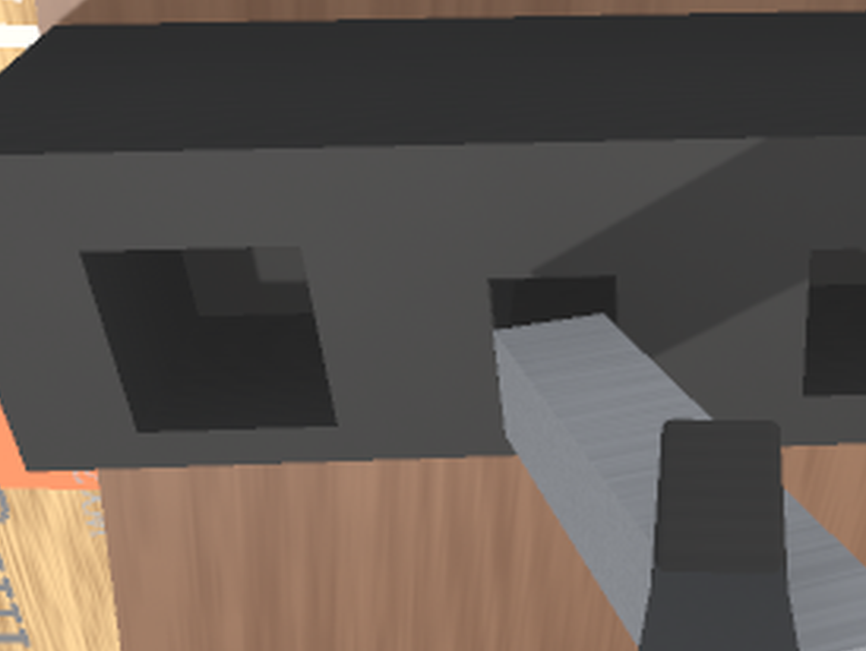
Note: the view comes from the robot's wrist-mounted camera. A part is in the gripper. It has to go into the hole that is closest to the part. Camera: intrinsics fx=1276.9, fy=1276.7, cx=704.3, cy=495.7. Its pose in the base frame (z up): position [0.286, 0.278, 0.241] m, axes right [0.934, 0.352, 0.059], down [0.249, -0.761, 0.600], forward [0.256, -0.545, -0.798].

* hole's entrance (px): (556, 333)
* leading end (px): (554, 375)
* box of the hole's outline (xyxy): [489, 277, 618, 386]
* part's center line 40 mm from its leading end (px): (636, 477)
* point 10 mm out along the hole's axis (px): (554, 365)
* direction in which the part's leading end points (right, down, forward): [-0.36, -0.40, 0.84]
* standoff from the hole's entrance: 12.7 mm
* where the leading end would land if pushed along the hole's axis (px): (556, 333)
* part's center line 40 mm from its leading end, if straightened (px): (542, 540)

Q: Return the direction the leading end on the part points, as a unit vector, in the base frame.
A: [-0.22, -0.28, -0.93]

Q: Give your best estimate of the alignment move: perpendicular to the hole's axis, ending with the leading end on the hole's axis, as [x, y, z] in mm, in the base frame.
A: [-0.1, -0.1, 0.0]

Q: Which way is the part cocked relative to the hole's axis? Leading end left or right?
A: left

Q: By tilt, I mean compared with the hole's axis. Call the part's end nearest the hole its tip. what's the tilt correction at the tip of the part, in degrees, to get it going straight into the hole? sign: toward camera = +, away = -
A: +13°

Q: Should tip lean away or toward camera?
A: toward

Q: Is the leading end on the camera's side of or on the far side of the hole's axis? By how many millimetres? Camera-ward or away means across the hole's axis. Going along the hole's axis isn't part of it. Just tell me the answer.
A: 0.0 mm

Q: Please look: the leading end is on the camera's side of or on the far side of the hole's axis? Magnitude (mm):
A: 0.0 mm
